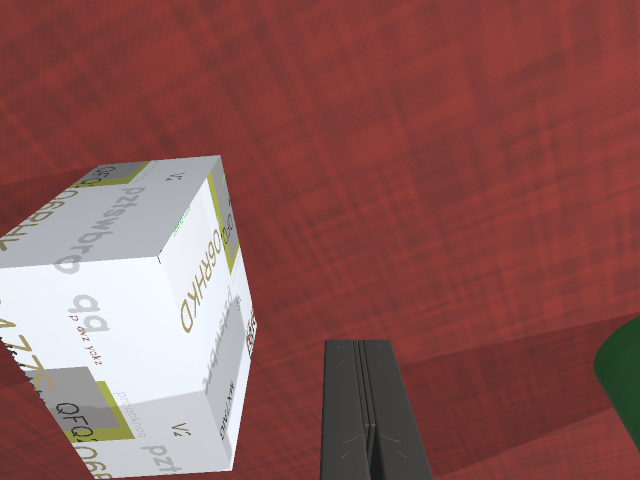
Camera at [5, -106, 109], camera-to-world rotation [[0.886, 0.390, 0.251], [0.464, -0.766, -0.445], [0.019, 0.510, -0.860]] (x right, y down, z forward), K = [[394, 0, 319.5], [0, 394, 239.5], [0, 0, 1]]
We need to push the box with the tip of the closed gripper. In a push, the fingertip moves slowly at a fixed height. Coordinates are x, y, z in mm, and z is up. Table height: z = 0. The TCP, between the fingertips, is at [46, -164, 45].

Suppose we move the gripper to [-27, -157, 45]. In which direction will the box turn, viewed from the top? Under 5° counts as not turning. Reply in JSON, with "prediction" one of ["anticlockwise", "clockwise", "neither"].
{"prediction": "anticlockwise"}

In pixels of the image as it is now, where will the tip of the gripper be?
[17, 205]

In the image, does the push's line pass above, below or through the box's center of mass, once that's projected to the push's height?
Above it

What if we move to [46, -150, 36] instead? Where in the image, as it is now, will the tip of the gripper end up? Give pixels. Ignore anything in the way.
[382, 294]

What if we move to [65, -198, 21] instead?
[346, 387]
